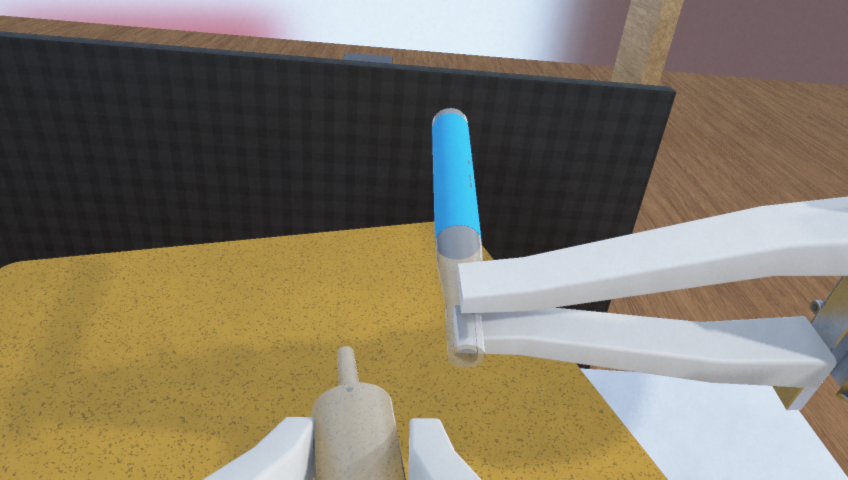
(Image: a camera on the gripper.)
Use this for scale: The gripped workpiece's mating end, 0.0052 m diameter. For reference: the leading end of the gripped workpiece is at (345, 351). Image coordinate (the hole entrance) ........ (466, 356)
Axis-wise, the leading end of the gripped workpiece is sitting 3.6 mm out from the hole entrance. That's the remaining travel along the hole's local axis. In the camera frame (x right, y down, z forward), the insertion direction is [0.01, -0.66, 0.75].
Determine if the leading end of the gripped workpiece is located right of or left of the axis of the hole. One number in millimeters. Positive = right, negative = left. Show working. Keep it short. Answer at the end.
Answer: Tip at (345, 351), hole at (466, 356)
Gap along the axis ≈ 3.6 mm
Pushed straight in, it lands at (346, 340)
Its miss has a component of 120.0 px left
Scale that way ≈ 3.8 px/mm
Offset = 120.0 / 3.8 = 31.6 mm
Answer: -31.6
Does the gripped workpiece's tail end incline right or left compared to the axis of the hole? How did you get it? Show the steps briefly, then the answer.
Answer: Tip at (345, 351)
30 mm back along its center line: (357, 456)
If it were straight, that would be at (331, 463)
The difference has a component of 26.3 px right
At about 4.64 px/mm, that's 26.3 / 4.64 = 5.7 mm
Its tail end leans asin(5.7 / 30) = 11° that way, so its tip points left
Answer: Right
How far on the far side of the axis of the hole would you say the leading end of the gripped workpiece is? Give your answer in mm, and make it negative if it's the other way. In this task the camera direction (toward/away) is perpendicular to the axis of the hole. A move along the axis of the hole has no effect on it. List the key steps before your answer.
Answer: Tip at (345, 351), hole at (466, 356)
Gap along the axis ≈ 3.6 mm
Pushed straight in, it lands at (346, 340)
Its miss has a component of 13.3 px toward the camera
Scale that way ≈ 2.39 px/mm
Offset = 13.3 / 2.39 = 5.6 mm
Answer: -5.6
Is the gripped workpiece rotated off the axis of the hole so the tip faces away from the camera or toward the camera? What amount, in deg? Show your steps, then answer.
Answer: If it were straight, the gripped workpiece would be seen about 52° from end-on
It's seen about 48° from end-on
Its tail end leans 52 - 48 = 4° toward the camera, so its tip points away from the camera
Answer: 4 degrees away
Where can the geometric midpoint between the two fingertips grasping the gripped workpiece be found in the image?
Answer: (362, 448)
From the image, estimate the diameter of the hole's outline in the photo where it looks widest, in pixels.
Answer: 24
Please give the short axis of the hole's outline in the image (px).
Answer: 15
